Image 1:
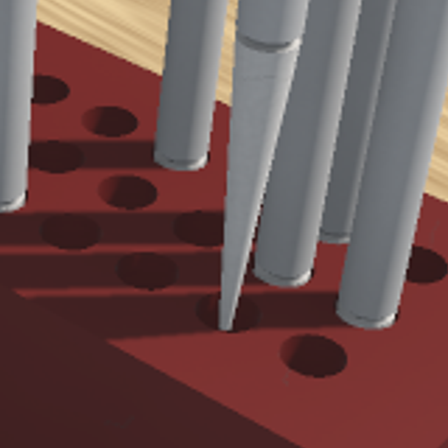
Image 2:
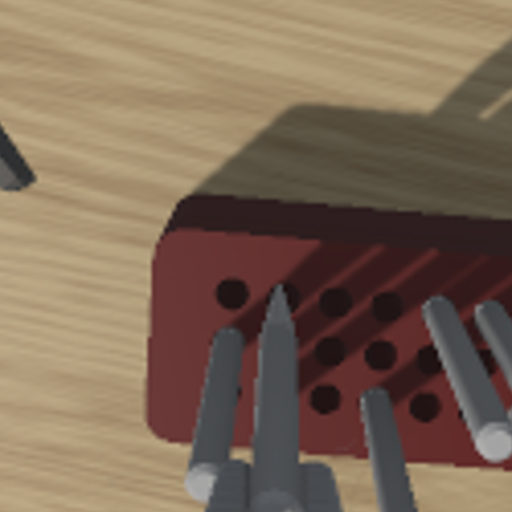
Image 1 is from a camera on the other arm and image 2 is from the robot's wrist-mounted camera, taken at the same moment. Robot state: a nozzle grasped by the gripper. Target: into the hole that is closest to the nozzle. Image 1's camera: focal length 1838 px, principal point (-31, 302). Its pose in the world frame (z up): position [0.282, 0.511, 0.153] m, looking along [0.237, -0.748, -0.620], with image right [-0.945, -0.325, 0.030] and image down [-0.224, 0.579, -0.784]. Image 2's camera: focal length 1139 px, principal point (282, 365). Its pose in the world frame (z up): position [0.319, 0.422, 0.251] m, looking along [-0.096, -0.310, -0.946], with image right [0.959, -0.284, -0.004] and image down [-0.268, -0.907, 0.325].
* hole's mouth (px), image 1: (228, 311)
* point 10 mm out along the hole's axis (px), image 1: (240, 231)
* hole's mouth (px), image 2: (284, 298)
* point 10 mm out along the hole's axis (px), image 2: (283, 312)

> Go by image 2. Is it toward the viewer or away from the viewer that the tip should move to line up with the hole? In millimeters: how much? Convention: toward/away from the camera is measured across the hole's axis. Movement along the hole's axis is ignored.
away, 2 mm

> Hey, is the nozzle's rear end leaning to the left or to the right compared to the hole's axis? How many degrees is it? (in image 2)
0 degrees
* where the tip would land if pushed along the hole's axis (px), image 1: (224, 327)
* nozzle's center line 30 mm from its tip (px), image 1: (263, 65)
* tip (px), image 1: (224, 326)
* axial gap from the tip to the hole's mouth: 0 mm
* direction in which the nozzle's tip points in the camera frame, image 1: [-0.03, 0.78, 0.62]
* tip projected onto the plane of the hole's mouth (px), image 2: (279, 286)
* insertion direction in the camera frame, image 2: [0.00, -0.32, 0.95]
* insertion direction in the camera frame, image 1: [-0.03, 0.78, 0.62]
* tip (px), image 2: (279, 286)
